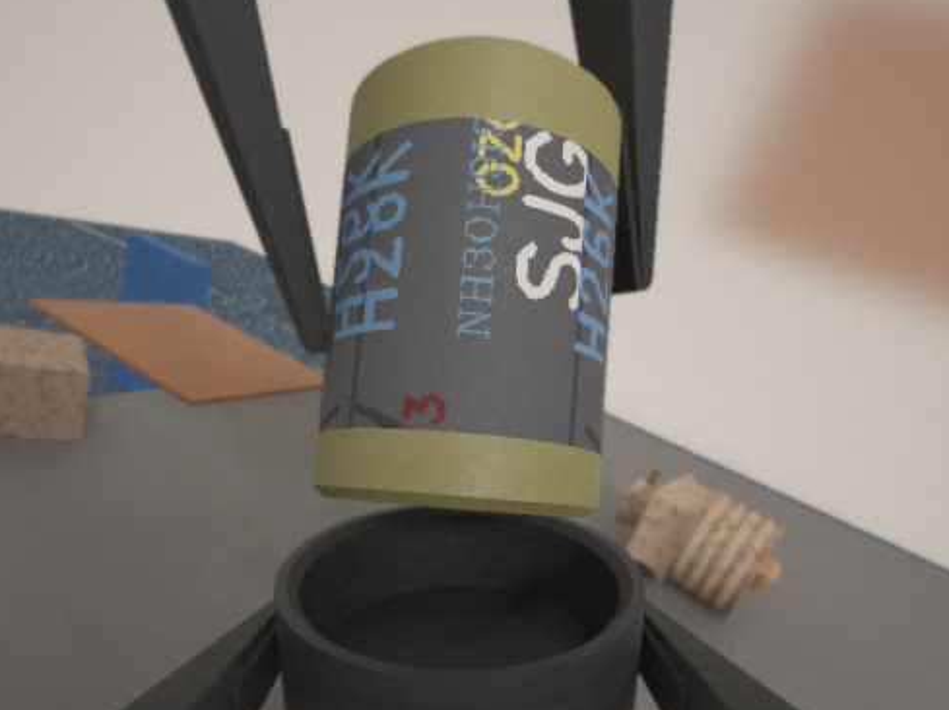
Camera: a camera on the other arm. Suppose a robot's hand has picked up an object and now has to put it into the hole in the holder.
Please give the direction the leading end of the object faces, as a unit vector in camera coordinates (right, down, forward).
[-0.08, 0.99, -0.08]
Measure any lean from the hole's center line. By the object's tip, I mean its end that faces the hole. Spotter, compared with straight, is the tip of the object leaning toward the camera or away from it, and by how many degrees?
Toward the camera, 21°
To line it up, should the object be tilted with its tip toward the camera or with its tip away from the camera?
Tilt it 21° with its tip away from the camera.
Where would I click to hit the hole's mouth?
(459, 566)
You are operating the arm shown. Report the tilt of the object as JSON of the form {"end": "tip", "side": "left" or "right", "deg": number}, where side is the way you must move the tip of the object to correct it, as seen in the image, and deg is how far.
{"end": "tip", "side": "right", "deg": 5}
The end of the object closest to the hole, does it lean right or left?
It leans left.
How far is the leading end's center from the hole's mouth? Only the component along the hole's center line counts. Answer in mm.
10.6 mm
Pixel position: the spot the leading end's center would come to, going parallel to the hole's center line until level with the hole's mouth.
(454, 557)
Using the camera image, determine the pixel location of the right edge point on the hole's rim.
(616, 565)
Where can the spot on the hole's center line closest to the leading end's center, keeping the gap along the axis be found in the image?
(459, 514)
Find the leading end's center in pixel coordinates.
(454, 507)
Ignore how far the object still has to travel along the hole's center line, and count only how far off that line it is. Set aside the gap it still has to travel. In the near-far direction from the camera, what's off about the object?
It's too far from the camera.
